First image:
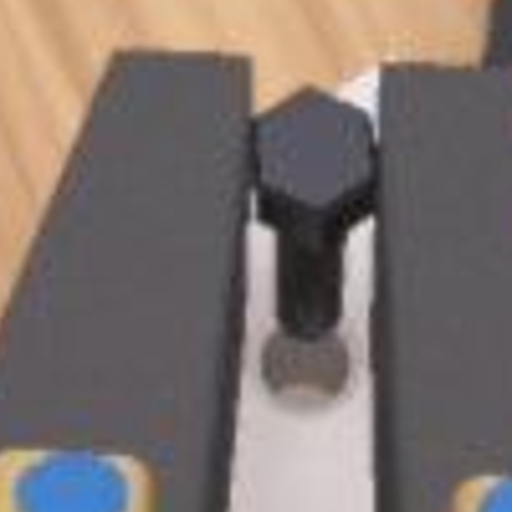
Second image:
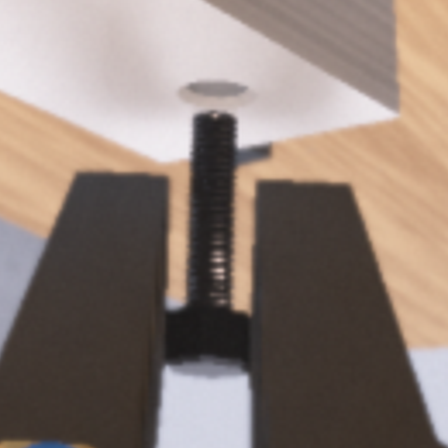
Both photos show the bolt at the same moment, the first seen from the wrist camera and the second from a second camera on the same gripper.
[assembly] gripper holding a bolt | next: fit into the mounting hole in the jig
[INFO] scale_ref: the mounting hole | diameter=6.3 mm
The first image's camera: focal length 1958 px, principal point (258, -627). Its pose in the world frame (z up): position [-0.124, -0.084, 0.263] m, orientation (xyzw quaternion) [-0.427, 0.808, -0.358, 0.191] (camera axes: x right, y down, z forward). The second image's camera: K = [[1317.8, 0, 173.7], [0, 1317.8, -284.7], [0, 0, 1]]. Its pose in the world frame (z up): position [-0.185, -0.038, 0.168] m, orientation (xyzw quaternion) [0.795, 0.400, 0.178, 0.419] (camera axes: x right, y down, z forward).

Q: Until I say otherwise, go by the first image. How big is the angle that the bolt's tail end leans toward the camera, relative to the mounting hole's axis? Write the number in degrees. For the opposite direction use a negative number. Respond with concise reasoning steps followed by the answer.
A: Leading end at (308, 307)
20 mm back along its center line: (312, 175)
If it were straight, that would be at (312, 175)
The difference has a component of 0.0 px toward the camera
At about 15.31 px/mm, that's 0.0 / 15.31 = 0.0 mm
Its tail end leans asin(0.0 / 20) = 0° that way
So: 0
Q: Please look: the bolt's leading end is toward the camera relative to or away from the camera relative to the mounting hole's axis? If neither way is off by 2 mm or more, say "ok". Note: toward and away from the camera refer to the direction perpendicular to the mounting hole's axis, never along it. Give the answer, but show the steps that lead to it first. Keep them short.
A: The first image: leading end at (308, 307), mounting hole at (305, 357)
The second image: leading end at (215, 118), mounting hole at (216, 95)
Let g be the gap along the axis, d the offset away from the first image's camera, and s the offset to the right in the first image
s ≈ 0.1 mm
In the first image it looks 3.1 mm out along the axis: 0.36 g + 0.93 d = 3.1
In the second image it looks 2.3 mm out along the axis: 0.94 g + 0.34 d = 2.3
Solving: g = 1.4 mm, d = 2.8 mm
So: Away
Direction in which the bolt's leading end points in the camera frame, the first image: [0.00, 0.74, 0.67]
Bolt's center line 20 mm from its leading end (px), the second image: (208, 327)
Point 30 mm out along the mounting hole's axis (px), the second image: (205, 423)
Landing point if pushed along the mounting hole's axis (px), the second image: (215, 104)
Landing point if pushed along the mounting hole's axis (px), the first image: (308, 316)
